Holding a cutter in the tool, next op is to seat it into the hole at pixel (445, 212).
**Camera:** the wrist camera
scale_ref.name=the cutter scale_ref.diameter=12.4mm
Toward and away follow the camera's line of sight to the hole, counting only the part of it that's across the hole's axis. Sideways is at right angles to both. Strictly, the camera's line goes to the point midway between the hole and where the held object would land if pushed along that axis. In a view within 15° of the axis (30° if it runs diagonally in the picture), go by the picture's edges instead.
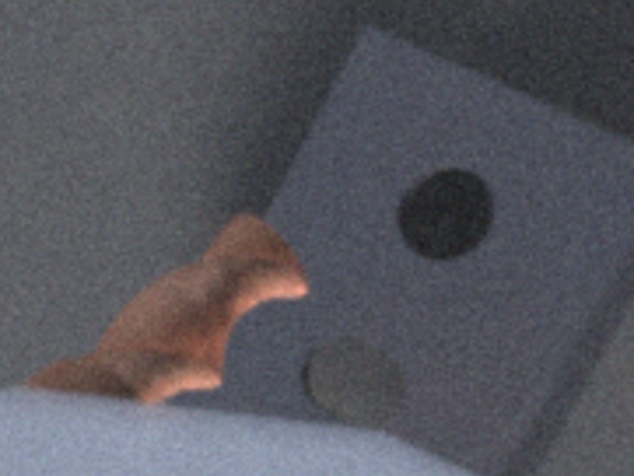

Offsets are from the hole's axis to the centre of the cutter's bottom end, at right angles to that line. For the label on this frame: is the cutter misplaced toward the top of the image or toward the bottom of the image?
Bottom
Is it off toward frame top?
No
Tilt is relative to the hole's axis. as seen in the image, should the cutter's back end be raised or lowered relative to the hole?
it should be raised.
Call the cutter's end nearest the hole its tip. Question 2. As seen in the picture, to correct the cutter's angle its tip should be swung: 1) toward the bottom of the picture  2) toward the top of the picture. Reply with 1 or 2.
1
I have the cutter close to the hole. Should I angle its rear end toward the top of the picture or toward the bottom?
Top
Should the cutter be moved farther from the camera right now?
No
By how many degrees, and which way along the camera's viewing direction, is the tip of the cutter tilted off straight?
17.2° away from the camera
